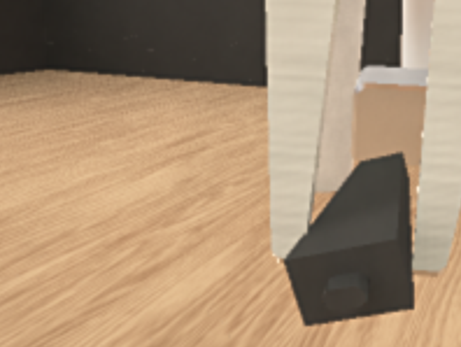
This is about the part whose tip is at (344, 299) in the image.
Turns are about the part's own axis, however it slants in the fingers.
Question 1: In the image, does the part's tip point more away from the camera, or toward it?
toward

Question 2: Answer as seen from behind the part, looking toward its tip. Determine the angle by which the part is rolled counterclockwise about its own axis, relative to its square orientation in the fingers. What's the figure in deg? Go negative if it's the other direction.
-17.8
